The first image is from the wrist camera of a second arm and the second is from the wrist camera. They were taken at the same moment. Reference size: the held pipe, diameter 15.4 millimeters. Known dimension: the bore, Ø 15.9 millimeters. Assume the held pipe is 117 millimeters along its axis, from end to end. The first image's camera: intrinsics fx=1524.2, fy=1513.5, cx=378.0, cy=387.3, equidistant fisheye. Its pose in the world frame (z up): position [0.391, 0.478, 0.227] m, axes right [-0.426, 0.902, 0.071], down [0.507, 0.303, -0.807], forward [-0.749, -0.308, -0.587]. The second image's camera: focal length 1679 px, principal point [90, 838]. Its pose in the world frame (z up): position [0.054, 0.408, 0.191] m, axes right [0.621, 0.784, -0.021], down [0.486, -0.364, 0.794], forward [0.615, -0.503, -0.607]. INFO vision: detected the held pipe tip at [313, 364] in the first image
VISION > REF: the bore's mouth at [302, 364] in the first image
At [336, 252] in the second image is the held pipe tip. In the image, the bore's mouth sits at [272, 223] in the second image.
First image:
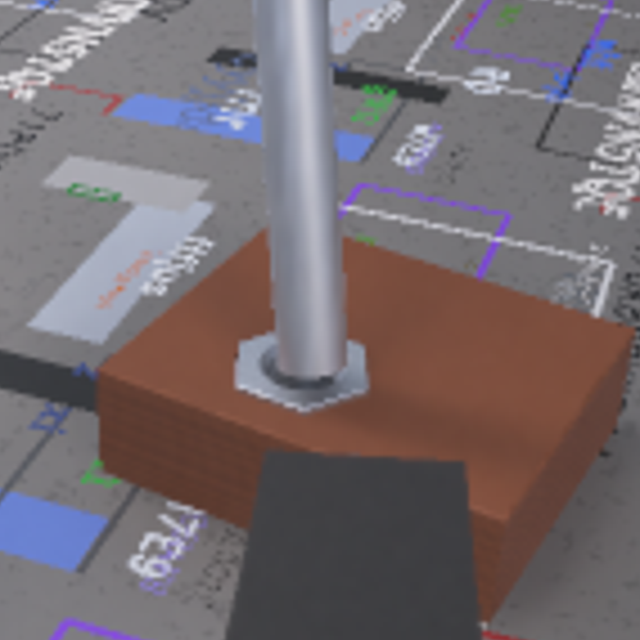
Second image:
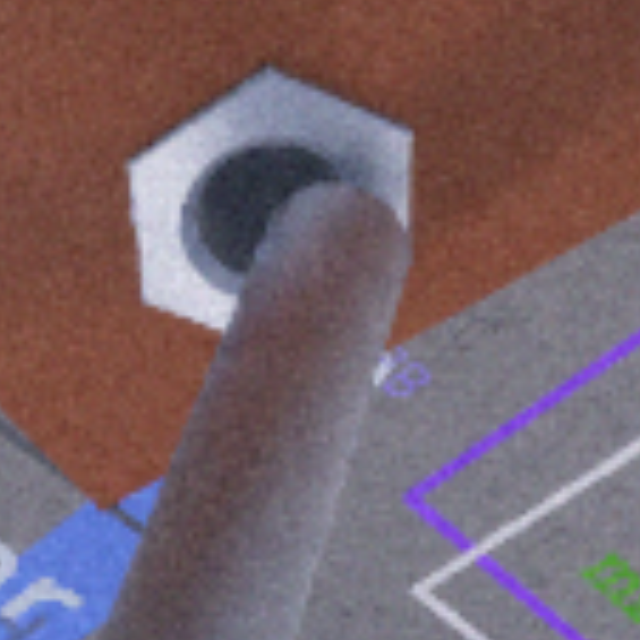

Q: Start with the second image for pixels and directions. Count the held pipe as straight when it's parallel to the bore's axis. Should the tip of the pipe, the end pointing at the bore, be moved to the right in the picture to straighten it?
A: No
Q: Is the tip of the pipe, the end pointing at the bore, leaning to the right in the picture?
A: Yes
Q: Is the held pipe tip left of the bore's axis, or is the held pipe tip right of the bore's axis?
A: Right
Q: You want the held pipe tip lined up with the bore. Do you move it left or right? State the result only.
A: Left
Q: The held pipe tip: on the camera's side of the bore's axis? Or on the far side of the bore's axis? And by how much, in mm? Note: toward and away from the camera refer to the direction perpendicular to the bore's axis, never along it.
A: Far side, 1.7 mm
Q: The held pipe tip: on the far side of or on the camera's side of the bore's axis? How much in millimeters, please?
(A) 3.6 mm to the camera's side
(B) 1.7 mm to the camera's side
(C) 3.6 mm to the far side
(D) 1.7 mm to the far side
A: D
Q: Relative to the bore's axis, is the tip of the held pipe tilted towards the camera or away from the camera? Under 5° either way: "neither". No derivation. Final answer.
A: neither
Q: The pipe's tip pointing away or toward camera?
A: away
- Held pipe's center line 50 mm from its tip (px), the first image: [299, 141]
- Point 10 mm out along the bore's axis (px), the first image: [304, 327]
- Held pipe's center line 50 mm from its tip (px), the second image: [220, 574]
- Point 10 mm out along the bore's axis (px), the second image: [276, 279]
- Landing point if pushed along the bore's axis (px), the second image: [333, 228]
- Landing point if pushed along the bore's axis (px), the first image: [312, 380]
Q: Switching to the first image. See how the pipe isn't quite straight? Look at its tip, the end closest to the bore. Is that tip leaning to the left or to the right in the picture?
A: Right
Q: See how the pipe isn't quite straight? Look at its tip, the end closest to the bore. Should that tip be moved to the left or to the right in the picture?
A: Left
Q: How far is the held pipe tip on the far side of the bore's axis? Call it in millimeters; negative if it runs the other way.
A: -6.0
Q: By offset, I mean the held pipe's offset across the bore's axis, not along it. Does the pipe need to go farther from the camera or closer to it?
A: Farther from the camera, by 6.0 mm.
